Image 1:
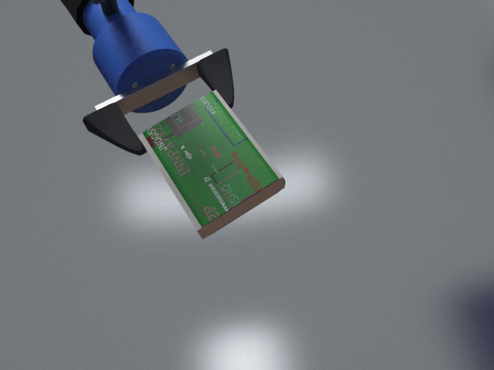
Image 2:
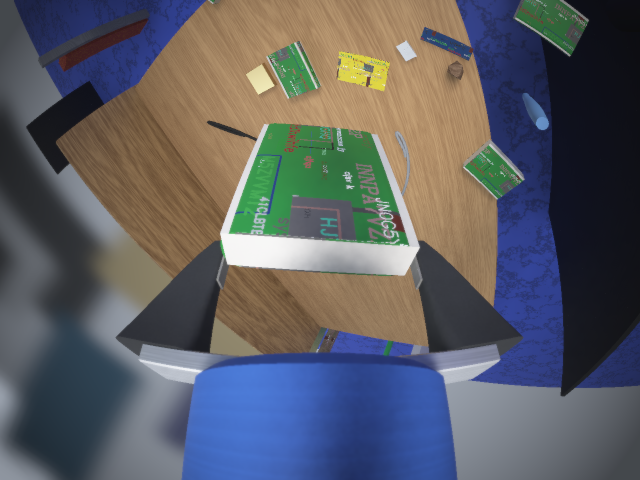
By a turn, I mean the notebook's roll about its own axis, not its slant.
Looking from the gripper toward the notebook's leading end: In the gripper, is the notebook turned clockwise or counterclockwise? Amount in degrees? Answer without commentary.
clockwise, 6°
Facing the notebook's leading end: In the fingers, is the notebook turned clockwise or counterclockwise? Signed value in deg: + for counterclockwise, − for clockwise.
6
